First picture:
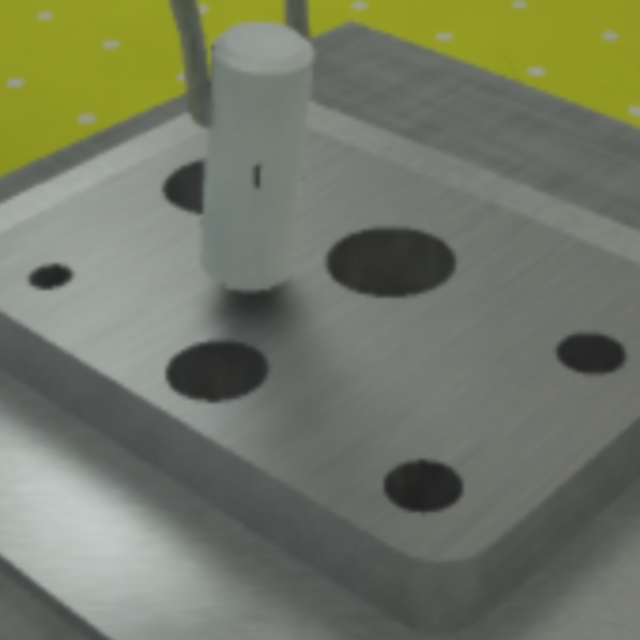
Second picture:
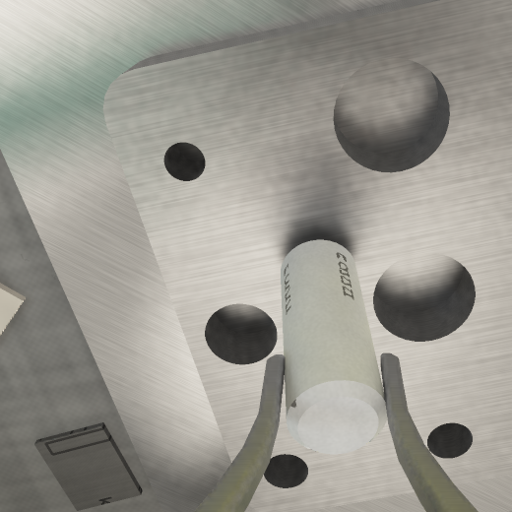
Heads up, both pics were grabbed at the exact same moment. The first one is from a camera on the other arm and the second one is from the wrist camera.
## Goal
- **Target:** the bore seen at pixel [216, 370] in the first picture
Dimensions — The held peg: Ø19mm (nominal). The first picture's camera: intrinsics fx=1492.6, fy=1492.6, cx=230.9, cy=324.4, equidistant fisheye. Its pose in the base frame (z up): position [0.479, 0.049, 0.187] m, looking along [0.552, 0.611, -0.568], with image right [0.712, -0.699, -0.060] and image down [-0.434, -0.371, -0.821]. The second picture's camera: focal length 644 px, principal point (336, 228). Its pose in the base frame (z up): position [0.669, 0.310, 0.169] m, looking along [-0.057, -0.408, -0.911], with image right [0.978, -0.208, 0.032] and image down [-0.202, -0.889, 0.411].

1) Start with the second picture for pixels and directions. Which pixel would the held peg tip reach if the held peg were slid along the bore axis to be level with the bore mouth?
(317, 261)

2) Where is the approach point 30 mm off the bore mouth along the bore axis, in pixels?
(227, 409)

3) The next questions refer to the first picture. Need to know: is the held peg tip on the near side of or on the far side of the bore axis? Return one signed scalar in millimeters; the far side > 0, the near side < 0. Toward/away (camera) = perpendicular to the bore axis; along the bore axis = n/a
29.4

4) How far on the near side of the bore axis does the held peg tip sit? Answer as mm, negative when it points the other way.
-29.4

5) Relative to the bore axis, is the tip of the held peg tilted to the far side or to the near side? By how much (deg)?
far side, 3.5°

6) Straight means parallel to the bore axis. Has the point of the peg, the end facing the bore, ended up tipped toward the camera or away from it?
Away from it

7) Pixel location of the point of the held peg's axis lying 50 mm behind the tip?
(262, 50)

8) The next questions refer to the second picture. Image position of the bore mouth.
(241, 334)

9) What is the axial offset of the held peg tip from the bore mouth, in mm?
3.1 mm

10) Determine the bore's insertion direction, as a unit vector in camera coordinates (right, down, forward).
[-0.03, -0.41, 0.91]

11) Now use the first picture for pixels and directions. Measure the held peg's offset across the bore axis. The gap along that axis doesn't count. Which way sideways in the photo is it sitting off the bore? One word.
right

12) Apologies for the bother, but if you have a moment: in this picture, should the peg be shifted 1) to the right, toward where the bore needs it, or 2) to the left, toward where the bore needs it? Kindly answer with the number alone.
2

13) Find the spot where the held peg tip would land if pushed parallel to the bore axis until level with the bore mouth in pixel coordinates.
(247, 282)

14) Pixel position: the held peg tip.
(246, 269)

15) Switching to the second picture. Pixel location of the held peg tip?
(317, 267)

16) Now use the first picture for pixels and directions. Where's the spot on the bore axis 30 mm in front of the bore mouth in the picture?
(205, 233)

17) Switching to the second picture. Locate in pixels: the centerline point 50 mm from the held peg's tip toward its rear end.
(337, 417)

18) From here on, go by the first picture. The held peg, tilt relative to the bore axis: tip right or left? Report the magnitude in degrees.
left, 6.5°

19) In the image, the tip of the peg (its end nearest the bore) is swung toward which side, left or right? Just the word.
left

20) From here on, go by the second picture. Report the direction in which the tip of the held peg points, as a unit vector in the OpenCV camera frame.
[-0.10, -0.51, 0.86]
